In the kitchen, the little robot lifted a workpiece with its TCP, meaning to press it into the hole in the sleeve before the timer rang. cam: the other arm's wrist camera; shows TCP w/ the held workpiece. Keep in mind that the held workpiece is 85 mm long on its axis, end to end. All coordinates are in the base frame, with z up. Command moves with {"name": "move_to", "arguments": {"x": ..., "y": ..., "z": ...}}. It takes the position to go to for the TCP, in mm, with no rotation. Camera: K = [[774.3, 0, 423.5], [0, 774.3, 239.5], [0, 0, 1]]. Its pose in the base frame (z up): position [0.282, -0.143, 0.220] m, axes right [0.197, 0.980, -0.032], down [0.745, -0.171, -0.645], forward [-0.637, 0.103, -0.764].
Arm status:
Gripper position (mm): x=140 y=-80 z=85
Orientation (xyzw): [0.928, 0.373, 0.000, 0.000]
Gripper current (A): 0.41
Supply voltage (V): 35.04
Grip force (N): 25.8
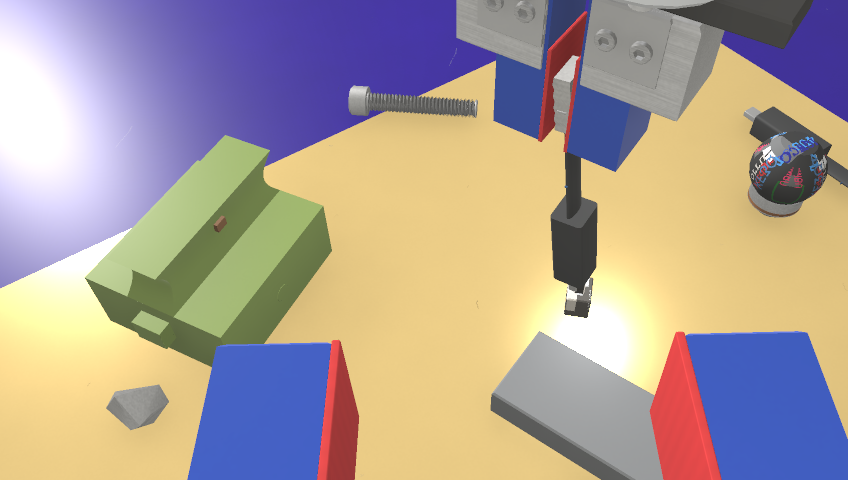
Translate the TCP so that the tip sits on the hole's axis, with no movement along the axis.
{"name": "move_to", "arguments": {"x": 134, "y": -75, "z": 85}}

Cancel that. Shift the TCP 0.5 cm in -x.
{"name": "move_to", "arguments": {"x": 135, "y": -80, "z": 85}}
